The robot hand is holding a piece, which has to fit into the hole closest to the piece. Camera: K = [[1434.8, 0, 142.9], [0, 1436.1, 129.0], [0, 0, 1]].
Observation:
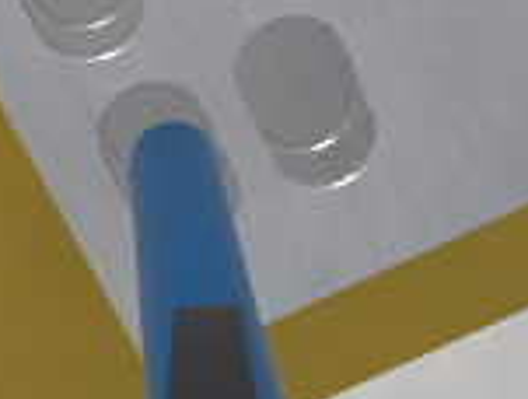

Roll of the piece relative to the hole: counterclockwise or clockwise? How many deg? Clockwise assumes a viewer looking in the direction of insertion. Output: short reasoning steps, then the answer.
Across its leading end, its midline runs from [132, 207] to [219, 201]
Matched to the hole, that would run from [136, 222] to [215, 186]
So it's rolled about 21° clockwise
Final answer: clockwise, 21 degrees

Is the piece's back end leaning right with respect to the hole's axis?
no

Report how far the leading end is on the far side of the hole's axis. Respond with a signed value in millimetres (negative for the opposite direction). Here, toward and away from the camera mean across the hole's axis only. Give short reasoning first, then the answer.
Leading end at [175, 204], hole at [171, 169]
Gap along the axis ≈ 7.6 mm
Pushed straight in, it lands at [170, 184]
Its miss has a component of 14.5 px to the far side
Scale that way ≈ 5.39 px/mm
Offset = 14.5 / 5.39 = 2.7 mm
Final answer: 2.7

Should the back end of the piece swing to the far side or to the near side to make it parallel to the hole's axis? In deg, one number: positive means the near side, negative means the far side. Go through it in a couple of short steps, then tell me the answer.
If it were straight, the piece would be seen about 27° from end-on
It's seen about 19° from end-on
Its back end leans 27 - 19 = 8° to the near side, so its leading end points to the far side
Final answer: -8

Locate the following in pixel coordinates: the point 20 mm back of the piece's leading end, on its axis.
[182, 248]

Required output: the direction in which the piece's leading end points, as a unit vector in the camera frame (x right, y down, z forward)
[-0.03, -0.28, 0.96]

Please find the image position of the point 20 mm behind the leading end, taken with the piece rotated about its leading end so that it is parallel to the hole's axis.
[193, 263]
